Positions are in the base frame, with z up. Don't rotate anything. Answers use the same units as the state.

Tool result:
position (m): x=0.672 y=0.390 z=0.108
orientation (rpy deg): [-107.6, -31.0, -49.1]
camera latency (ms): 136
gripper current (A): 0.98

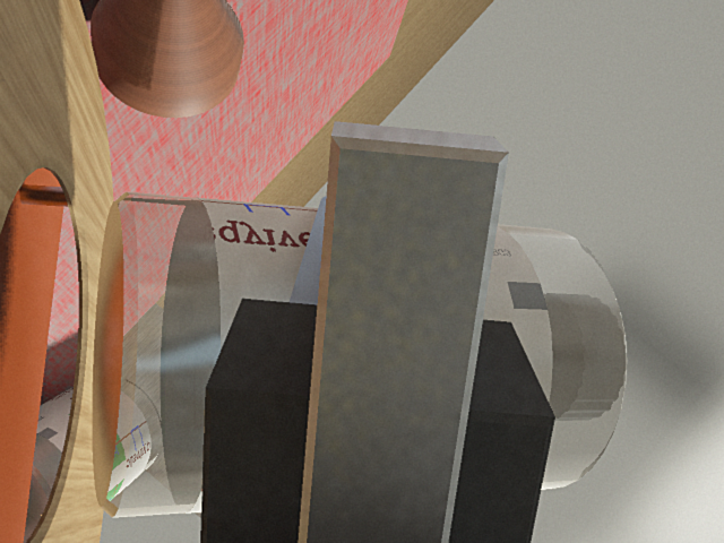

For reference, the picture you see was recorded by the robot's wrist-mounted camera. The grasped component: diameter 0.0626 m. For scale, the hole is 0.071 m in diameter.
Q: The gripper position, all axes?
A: x=0.672 y=0.390 z=0.108
